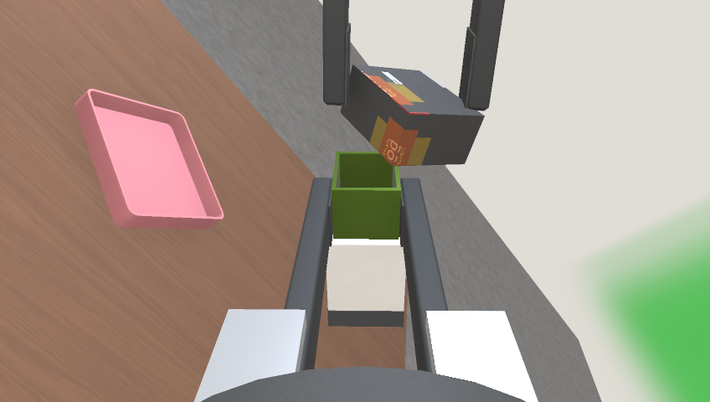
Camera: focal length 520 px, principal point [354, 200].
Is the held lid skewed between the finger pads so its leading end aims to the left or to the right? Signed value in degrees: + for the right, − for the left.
-13

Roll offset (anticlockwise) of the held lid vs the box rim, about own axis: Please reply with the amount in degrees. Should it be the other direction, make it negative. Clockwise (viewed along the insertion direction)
+29

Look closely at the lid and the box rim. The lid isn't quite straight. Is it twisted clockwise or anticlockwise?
anticlockwise

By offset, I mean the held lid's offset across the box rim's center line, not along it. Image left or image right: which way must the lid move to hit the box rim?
Image left

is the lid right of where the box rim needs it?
yes

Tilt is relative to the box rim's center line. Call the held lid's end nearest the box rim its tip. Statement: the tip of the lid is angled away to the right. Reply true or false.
false

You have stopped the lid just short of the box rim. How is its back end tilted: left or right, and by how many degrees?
Right, 15°

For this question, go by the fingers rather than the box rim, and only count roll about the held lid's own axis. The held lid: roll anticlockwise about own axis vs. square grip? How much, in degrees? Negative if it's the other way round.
+31

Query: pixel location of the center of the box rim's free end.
[366, 169]

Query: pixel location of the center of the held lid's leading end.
[400, 138]

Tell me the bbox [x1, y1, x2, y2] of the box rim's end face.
[331, 151, 401, 190]

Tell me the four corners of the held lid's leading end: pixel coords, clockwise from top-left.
[339, 113], [407, 115], [464, 164], [392, 166]

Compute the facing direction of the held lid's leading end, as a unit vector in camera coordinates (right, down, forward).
[-0.25, 0.82, 0.51]

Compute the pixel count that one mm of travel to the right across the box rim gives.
2.8

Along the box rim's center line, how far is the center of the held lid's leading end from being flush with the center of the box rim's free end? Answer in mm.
12.6 mm

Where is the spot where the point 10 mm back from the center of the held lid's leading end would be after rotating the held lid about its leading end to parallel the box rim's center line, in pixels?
[401, 110]
